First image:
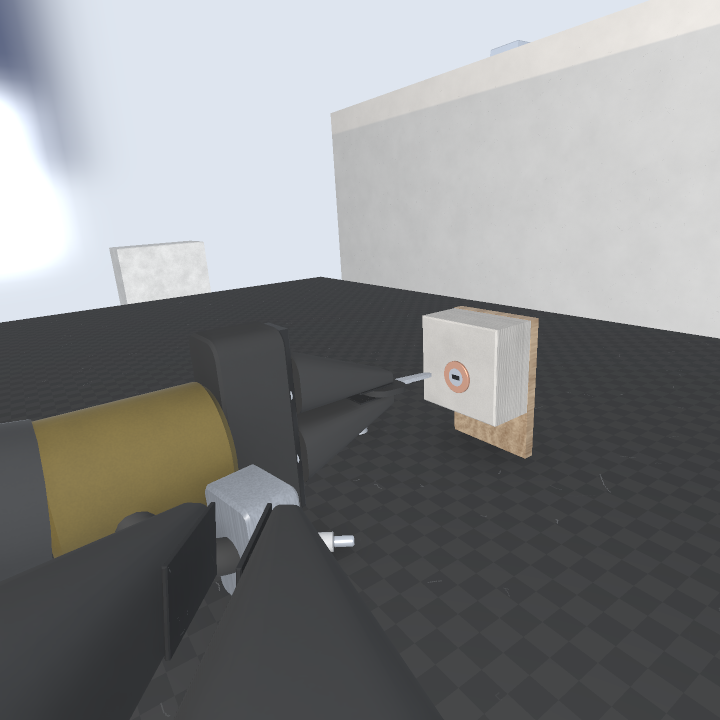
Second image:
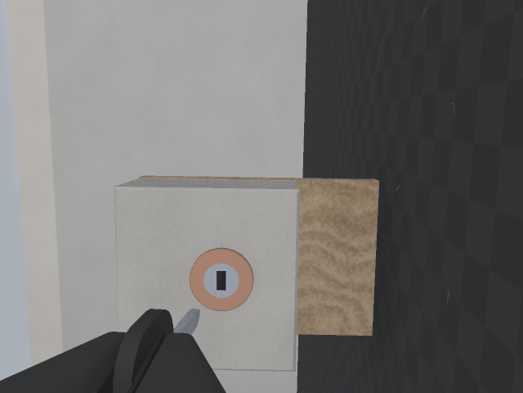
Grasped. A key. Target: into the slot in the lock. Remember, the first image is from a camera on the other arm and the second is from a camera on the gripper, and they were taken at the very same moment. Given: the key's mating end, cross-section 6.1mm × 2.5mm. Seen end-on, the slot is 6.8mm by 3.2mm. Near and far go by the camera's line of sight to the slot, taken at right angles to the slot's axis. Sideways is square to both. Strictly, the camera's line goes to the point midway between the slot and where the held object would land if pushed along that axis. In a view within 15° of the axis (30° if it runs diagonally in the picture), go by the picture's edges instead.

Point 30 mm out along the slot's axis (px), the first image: [422, 388]
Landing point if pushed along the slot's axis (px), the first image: [451, 367]
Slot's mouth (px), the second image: [221, 280]
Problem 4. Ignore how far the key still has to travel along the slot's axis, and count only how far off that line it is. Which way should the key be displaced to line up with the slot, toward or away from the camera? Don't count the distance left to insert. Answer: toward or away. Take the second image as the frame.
toward
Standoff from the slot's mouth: 19.1 mm
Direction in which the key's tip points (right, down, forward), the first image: [0.79, -0.14, 0.60]
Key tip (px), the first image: [430, 374]
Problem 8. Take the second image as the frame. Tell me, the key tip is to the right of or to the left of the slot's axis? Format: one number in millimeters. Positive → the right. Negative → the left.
-4.2
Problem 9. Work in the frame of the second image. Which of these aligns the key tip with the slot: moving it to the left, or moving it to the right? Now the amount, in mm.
4.2 mm right
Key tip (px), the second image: [195, 311]
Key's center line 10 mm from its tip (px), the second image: [187, 324]
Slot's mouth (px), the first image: [455, 377]
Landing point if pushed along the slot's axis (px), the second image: [204, 290]
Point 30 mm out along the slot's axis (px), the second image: [210, 313]
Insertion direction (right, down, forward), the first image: [0.80, -0.22, 0.55]
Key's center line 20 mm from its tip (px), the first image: [407, 379]
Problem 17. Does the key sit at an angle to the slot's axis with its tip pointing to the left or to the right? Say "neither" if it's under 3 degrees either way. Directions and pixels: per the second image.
Right
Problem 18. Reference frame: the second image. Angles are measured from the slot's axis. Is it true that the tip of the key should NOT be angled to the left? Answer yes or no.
no
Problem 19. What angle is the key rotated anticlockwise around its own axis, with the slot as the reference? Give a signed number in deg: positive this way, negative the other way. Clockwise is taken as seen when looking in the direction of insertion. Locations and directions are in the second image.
0
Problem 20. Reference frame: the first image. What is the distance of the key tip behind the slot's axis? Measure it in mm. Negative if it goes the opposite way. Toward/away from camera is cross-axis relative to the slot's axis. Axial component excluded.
0.8
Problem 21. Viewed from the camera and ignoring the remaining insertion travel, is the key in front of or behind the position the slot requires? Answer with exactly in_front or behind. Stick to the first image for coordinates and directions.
behind
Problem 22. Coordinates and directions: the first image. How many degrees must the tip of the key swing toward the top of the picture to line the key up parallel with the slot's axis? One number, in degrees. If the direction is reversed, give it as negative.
4
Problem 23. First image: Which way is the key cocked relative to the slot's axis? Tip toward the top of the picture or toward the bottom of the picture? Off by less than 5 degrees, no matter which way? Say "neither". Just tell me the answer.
neither
